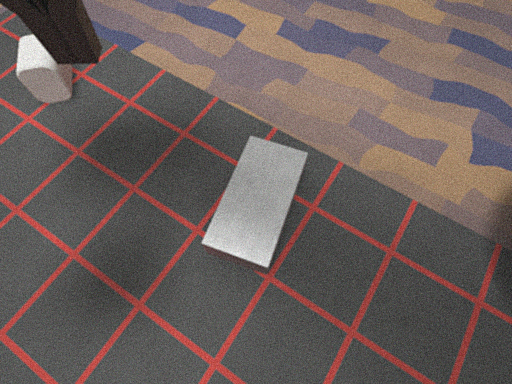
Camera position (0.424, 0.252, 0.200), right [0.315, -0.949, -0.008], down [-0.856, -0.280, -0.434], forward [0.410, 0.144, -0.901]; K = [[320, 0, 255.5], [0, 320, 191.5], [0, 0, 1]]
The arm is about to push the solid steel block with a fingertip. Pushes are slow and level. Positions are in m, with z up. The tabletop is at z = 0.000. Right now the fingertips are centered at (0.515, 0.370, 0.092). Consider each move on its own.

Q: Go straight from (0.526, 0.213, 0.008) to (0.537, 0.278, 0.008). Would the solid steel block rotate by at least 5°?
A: Yes

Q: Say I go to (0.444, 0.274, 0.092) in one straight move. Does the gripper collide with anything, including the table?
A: No.

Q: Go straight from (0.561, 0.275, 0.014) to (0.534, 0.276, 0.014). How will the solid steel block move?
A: It slides along with almost no turn.

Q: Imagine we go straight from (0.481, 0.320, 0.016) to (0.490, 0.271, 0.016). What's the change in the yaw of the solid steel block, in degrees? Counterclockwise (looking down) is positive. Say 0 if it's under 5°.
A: 42

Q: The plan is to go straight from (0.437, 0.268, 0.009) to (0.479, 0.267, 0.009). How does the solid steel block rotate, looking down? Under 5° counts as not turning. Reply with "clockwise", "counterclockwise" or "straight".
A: counterclockwise

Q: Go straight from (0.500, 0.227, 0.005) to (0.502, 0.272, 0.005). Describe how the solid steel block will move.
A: It slides along with almost no turn.

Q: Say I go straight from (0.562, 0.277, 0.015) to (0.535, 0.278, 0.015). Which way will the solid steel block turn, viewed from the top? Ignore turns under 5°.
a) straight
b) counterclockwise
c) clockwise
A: a

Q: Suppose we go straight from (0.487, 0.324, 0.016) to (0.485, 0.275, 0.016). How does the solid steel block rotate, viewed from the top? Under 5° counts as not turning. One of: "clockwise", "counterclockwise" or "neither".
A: counterclockwise

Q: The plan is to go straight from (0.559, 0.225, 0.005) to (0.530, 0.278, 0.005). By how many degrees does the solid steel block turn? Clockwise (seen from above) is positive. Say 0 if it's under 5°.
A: -34

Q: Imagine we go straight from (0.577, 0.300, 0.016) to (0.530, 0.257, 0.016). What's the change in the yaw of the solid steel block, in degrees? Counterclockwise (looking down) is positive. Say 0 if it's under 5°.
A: -21

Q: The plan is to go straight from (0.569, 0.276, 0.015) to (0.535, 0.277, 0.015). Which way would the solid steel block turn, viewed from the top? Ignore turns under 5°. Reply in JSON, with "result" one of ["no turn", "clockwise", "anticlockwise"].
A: {"result": "no turn"}
